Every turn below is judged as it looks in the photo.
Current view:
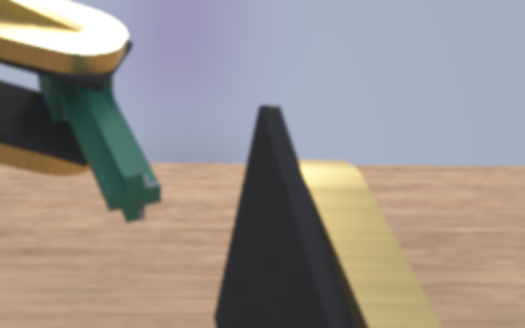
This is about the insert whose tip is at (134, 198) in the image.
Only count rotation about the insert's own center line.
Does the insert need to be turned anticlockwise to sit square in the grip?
no
